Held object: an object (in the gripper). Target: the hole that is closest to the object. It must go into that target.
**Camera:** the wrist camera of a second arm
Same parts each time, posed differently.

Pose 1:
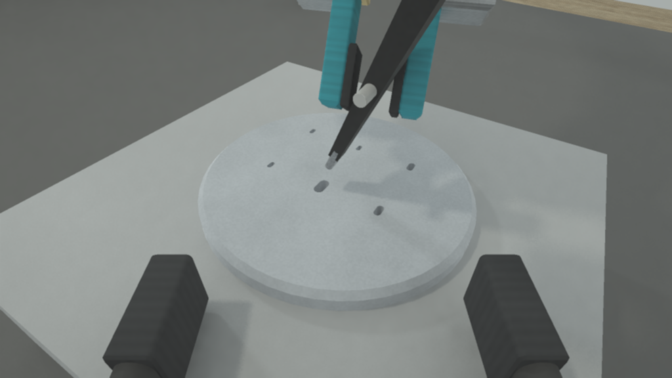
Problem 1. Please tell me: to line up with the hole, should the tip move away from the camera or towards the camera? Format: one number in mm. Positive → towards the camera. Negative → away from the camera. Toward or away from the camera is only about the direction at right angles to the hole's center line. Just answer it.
-0.1
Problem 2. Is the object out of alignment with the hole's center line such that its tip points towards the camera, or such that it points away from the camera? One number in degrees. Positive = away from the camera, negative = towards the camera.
13
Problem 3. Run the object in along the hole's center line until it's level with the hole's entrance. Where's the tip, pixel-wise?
[330, 186]

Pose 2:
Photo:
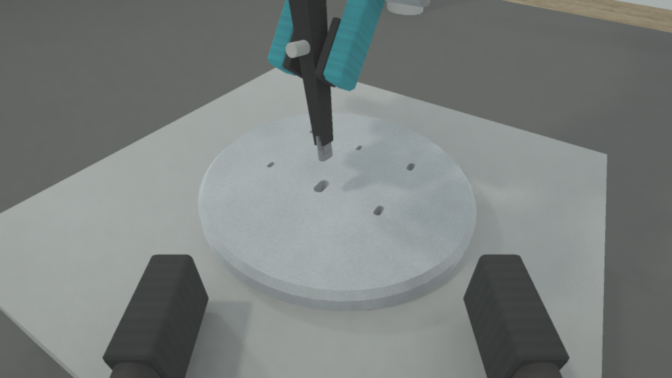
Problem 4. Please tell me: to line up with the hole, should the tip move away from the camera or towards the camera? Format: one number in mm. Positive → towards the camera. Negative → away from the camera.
-0.7
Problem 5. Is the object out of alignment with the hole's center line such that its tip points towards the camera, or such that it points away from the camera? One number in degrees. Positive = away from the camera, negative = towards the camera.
-15
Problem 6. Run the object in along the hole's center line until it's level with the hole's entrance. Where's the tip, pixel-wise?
[324, 187]

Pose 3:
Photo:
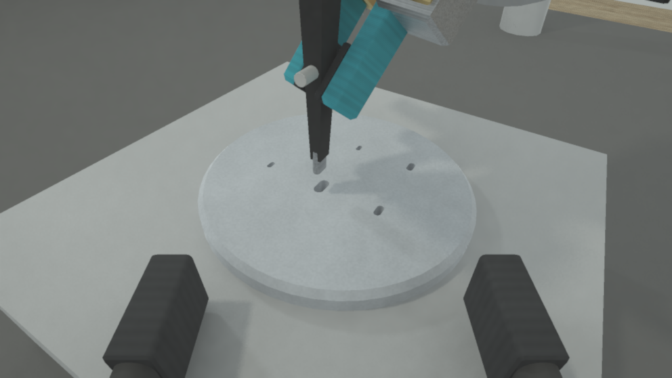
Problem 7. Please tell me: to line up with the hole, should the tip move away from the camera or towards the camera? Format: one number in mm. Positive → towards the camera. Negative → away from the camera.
-1.4
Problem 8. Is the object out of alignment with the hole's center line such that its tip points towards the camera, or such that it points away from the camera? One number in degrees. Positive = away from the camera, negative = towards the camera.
-1
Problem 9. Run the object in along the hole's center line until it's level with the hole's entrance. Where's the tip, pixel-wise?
[319, 189]

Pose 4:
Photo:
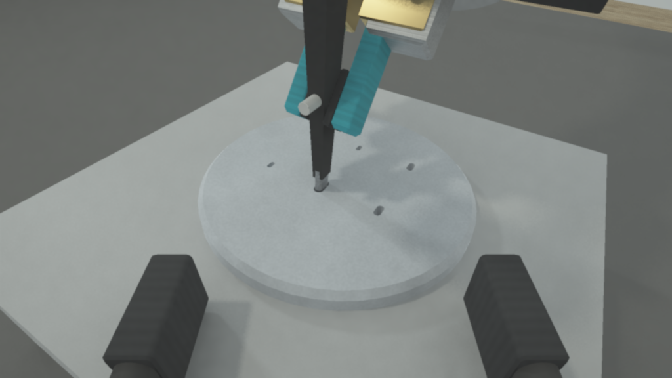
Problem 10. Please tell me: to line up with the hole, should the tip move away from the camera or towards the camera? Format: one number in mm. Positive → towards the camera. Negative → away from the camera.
0.0
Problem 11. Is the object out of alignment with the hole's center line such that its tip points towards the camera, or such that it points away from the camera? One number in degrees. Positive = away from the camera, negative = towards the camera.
0
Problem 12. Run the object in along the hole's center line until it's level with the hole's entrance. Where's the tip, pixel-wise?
[321, 186]

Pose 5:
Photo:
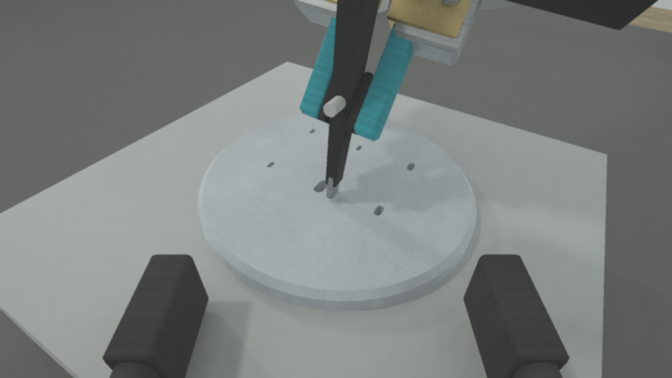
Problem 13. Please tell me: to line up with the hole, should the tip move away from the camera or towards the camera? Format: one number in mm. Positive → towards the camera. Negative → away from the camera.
-5.4
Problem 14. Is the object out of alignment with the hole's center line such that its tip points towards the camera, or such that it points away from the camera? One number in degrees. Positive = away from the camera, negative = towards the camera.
-3
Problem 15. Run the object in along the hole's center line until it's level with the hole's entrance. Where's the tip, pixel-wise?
[332, 197]

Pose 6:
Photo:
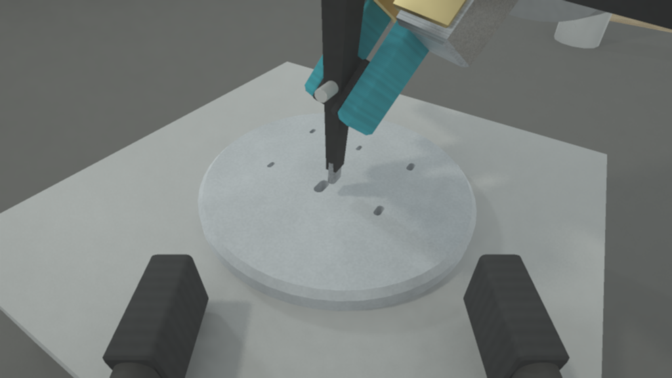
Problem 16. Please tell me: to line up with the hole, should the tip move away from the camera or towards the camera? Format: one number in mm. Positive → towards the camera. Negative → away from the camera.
-2.1
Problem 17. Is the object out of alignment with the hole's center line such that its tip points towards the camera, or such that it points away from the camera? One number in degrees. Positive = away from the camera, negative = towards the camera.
0
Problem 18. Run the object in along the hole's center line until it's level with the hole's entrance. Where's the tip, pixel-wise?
[333, 190]

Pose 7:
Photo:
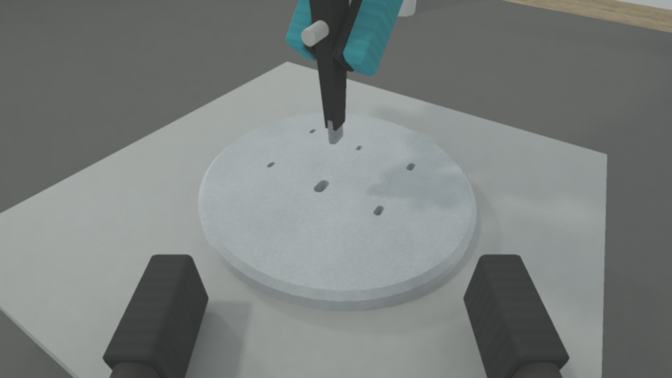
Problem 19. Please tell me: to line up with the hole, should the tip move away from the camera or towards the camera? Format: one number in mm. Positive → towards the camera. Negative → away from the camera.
-2.3
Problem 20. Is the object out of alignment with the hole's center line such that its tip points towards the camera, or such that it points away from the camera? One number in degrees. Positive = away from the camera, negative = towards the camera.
3
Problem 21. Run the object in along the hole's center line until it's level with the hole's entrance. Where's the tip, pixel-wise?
[333, 191]

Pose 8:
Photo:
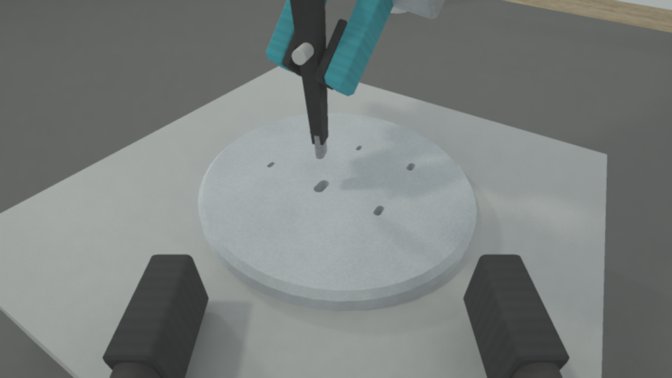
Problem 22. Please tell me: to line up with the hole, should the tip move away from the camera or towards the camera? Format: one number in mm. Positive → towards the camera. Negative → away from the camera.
0.1
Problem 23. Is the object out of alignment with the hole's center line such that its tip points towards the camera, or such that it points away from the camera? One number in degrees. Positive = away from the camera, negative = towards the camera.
-3
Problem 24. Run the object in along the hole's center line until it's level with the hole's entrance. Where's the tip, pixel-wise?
[320, 185]
